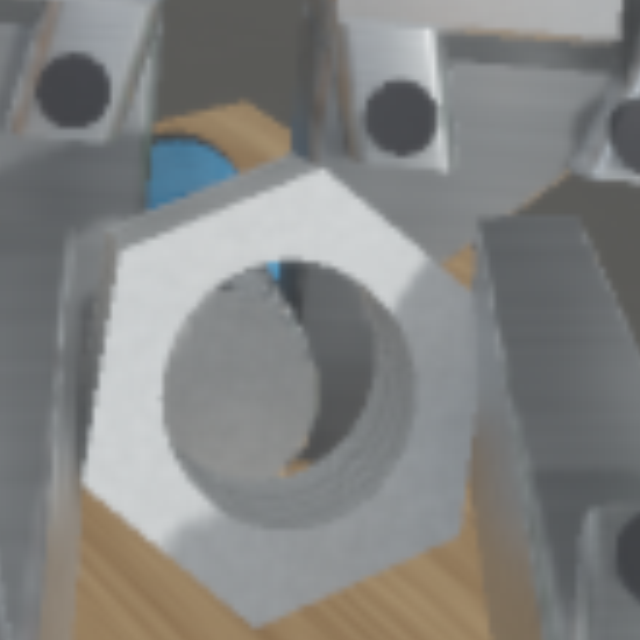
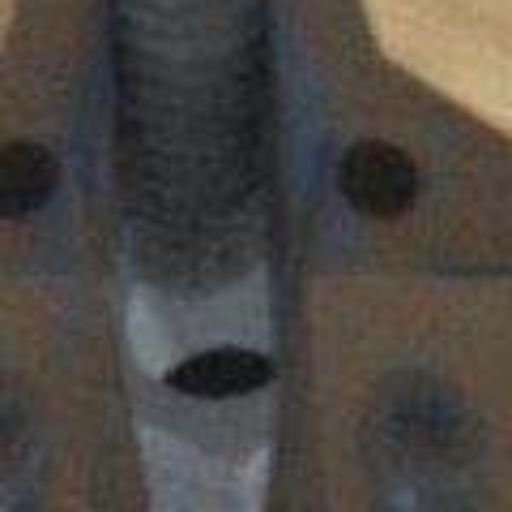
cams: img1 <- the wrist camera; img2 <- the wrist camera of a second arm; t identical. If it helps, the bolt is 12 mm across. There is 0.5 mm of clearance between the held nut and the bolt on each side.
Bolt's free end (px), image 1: (218, 394)
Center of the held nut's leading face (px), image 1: (260, 356)
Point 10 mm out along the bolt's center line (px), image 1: (228, 434)
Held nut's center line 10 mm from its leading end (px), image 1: (289, 392)
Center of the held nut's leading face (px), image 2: (217, 316)
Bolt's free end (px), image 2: (189, 233)
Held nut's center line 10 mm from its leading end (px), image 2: (228, 422)
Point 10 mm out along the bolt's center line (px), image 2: (190, 339)
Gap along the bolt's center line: 4.4 mm
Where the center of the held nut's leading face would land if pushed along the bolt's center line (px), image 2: (216, 268)
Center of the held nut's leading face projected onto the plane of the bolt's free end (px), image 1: (255, 341)
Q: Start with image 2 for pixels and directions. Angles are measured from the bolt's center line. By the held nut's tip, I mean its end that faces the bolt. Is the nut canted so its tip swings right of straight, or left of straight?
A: Left
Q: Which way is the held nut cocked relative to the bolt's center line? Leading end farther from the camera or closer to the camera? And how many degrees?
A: 1° farther
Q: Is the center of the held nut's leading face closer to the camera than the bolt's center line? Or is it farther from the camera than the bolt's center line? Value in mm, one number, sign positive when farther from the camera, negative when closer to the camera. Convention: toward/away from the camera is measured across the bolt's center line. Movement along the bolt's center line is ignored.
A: -3.0
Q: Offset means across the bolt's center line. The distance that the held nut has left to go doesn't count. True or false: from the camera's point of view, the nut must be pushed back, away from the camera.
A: True
